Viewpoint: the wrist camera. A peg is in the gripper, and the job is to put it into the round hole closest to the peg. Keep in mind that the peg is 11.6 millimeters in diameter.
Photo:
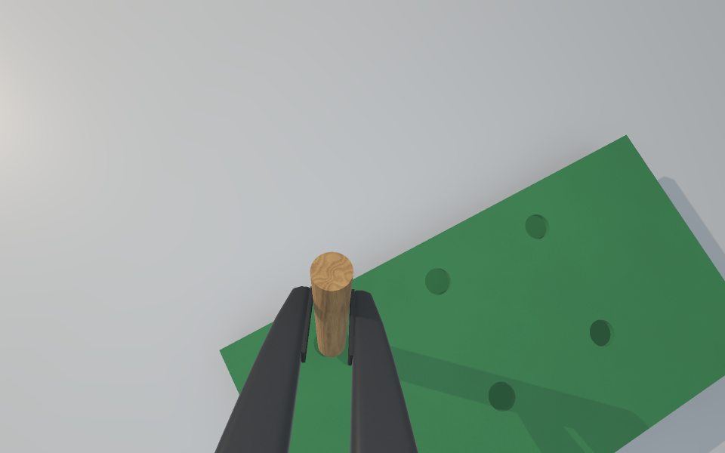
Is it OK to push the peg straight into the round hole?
No. Swing the peg's tail end 21 degrees down in the image, pivoting on its tip. Move the peg 1.6 mm left. Then guide it straight in.

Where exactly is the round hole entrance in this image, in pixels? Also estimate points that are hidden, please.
(327, 342)

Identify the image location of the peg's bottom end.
(331, 343)

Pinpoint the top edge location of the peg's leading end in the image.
(331, 329)

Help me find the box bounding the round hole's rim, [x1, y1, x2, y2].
[313, 327, 341, 356]

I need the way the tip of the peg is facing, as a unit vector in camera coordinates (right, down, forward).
[-0.07, 0.54, 0.84]

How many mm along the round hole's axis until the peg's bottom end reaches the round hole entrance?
Can't tell exactly from nearly end-on: about 0 to 14 mm. A side view would settle it.

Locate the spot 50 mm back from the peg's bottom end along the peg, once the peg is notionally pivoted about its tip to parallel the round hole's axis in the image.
(331, 359)

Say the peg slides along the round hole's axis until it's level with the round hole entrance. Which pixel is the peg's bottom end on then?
(331, 342)
